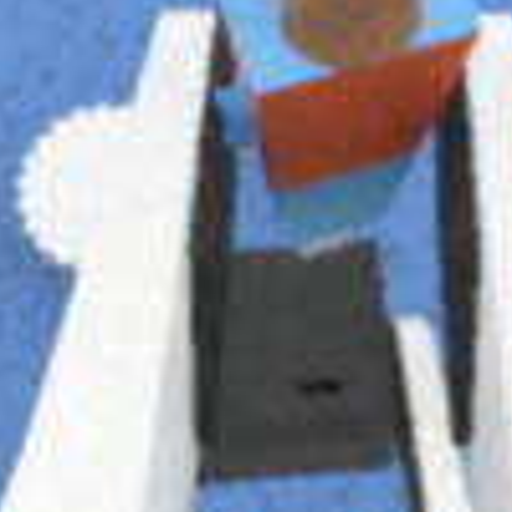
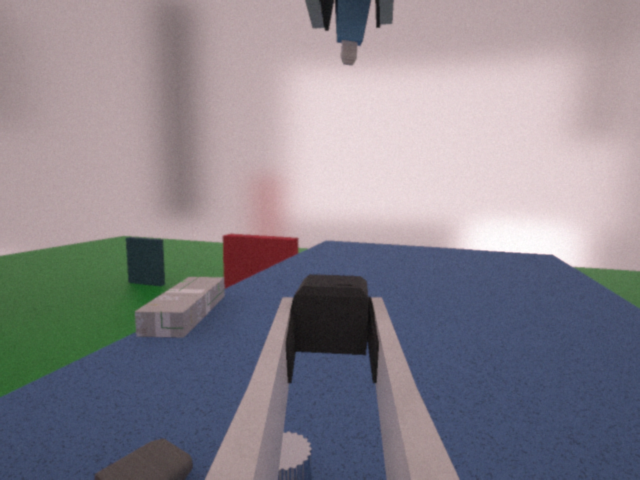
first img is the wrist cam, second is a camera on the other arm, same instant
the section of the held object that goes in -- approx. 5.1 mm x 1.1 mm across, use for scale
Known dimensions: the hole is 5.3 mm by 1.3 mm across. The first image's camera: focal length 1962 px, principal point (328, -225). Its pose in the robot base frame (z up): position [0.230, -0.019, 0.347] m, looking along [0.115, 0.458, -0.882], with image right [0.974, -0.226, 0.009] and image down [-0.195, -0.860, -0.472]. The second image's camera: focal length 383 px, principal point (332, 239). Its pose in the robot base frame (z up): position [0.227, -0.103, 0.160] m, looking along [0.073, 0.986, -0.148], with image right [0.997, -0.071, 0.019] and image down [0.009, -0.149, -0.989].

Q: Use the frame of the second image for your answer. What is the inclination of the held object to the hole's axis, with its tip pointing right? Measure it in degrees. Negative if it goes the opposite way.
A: -3
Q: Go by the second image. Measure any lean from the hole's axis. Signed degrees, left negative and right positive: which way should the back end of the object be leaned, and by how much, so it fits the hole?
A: -3°
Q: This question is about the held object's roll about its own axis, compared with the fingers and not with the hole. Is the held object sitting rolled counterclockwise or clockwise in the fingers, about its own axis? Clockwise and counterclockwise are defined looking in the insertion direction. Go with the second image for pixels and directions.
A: counterclockwise
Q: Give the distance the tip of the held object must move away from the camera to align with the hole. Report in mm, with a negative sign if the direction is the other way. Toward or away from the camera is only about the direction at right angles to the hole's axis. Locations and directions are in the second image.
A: 3.3
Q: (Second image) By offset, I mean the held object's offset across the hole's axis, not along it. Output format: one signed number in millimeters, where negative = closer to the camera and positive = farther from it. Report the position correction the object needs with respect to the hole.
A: 3.3
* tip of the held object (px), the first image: (323, 246)
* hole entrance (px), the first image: (322, 387)
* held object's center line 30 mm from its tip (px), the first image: (343, 73)
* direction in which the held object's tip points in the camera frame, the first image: [-0.05, 0.58, 0.82]
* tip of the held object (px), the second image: (348, 64)
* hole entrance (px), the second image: (344, 285)
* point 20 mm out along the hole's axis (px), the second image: (346, 225)
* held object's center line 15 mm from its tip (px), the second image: (351, 14)
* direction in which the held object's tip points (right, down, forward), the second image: [-0.07, 1.00, 0.03]
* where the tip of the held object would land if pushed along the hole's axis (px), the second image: (342, 287)
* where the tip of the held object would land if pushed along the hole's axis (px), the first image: (320, 418)
